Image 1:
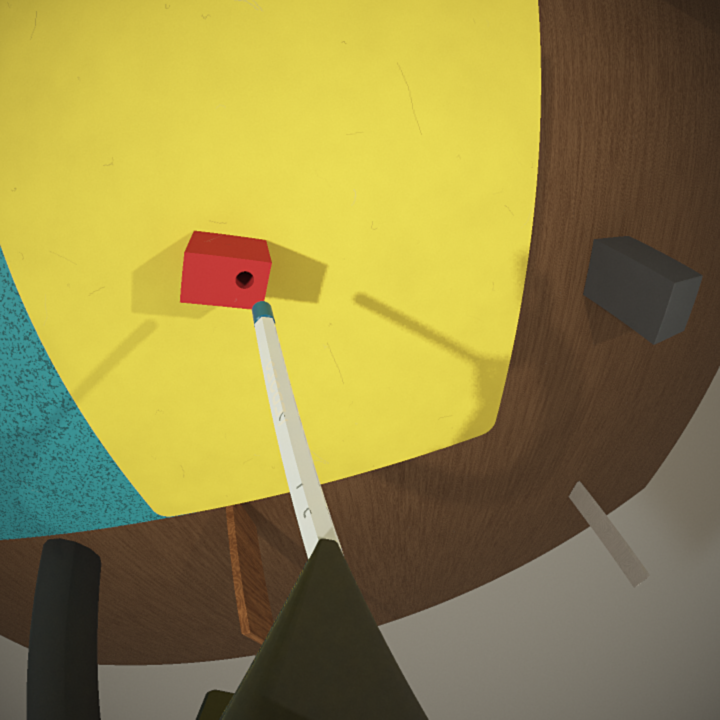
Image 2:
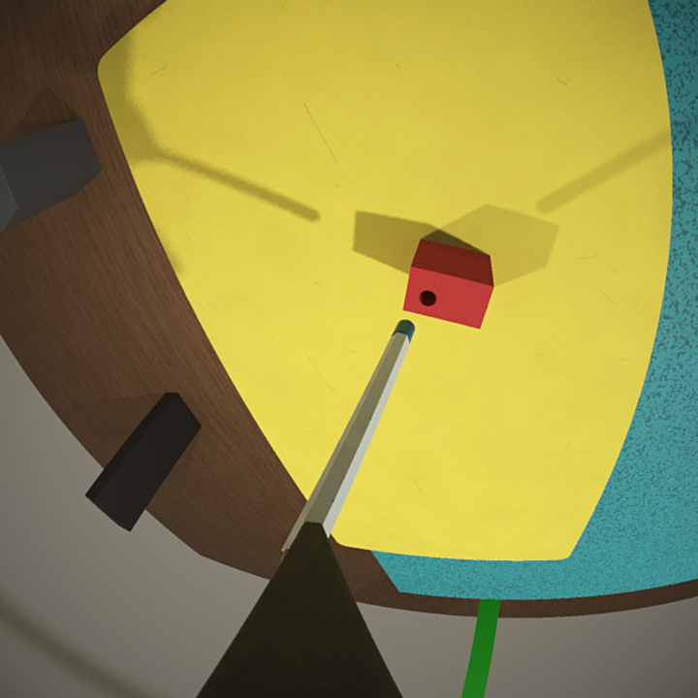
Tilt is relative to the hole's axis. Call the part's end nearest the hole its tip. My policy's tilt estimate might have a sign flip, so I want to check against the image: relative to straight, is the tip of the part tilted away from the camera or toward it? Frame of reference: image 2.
The tip is tilted away from the camera.
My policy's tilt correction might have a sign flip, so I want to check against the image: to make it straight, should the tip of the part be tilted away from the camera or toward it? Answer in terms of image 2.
The tip should be tilted toward the camera.
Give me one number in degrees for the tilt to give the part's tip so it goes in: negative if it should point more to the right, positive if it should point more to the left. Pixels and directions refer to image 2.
+3.4°
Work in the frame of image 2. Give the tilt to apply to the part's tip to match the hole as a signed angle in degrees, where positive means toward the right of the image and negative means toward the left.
-3.4°
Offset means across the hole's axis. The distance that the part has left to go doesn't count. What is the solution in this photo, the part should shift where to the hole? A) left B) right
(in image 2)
B
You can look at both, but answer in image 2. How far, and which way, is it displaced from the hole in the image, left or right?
6 mm left
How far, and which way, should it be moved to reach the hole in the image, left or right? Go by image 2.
6 mm right
